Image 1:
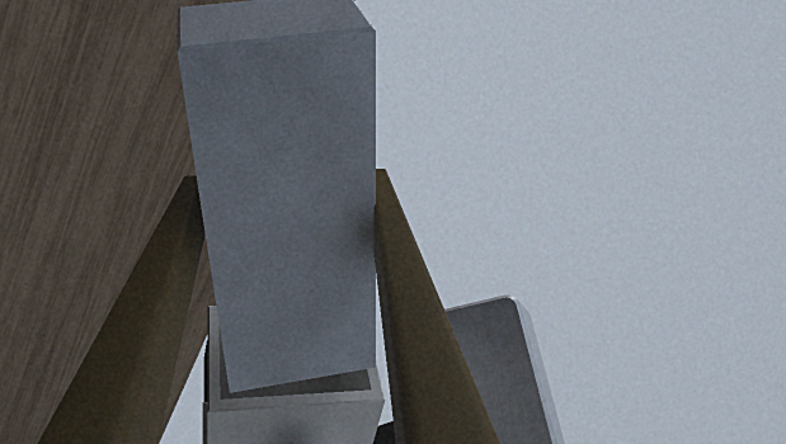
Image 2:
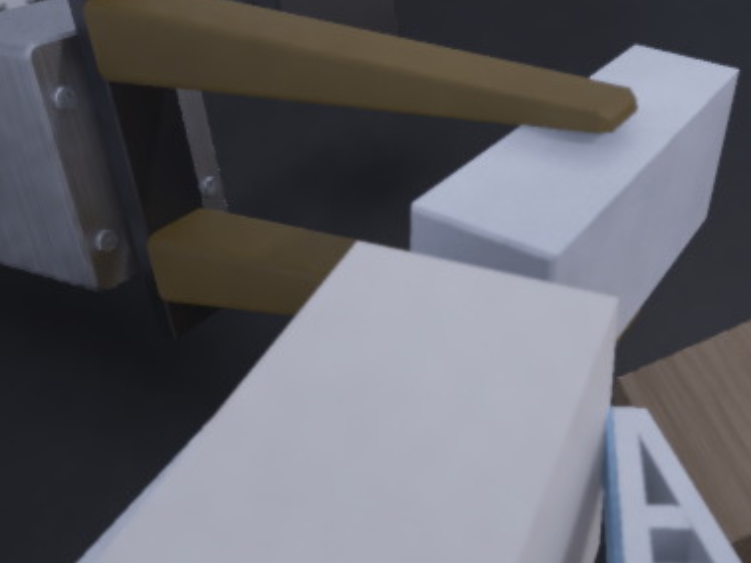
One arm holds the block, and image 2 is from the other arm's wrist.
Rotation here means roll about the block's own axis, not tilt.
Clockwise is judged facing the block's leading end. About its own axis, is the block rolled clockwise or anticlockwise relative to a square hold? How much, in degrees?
10° clockwise
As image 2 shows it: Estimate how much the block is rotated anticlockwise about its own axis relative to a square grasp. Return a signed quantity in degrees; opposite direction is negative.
-10
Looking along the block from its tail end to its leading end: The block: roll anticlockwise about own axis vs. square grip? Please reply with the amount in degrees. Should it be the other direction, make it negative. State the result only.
10
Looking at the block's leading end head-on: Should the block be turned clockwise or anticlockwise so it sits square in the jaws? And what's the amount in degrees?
10° anticlockwise
